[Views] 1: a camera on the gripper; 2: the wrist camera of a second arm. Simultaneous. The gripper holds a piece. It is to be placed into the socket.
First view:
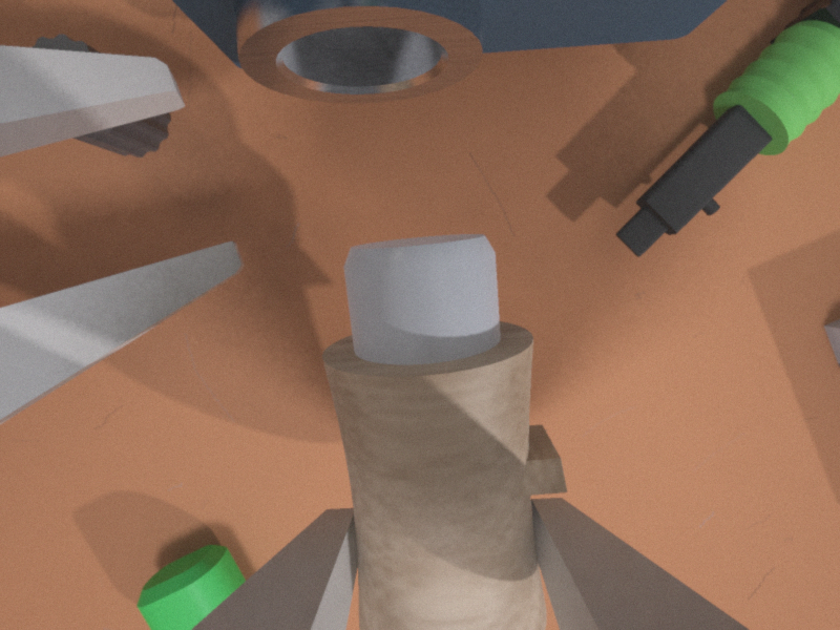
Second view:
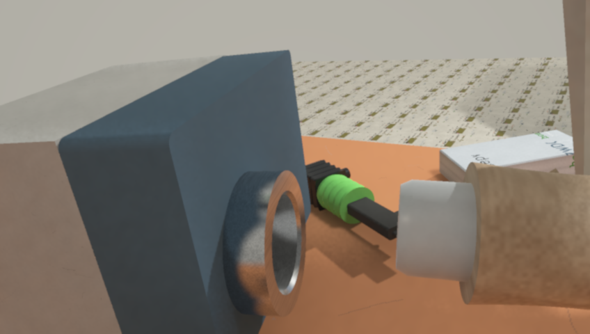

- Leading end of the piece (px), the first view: [417, 240]
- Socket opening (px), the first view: [363, 65]
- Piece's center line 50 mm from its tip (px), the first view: [443, 520]
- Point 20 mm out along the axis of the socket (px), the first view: [372, 196]
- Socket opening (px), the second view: [288, 241]
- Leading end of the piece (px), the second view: [398, 226]
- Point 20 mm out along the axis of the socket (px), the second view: [366, 243]
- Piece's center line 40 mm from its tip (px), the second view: [571, 240]
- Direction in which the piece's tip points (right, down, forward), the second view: [-0.98, -0.06, 0.21]
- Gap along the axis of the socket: 27.5 mm
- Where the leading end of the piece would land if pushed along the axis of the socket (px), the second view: [294, 225]
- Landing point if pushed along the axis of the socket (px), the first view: [406, 60]
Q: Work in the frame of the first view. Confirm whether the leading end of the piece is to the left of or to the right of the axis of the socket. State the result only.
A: Right
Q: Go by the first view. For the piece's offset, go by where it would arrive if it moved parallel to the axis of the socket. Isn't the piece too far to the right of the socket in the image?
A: Yes
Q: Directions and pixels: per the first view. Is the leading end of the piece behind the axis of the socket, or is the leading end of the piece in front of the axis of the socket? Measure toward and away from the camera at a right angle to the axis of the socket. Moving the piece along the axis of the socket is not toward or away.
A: In front
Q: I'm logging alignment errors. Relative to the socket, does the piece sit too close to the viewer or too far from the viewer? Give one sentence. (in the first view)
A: It sits too close to the viewer.
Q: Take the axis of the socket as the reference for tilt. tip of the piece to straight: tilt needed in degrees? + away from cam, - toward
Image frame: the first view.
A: +6°
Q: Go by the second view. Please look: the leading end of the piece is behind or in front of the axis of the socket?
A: Behind
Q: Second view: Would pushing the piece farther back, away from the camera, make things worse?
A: Yes
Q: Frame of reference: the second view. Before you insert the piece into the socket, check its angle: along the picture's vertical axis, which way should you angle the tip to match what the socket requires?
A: Down
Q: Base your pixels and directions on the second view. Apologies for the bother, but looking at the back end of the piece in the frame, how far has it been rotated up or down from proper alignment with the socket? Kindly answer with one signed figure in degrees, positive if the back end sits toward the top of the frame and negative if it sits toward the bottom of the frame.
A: -4°
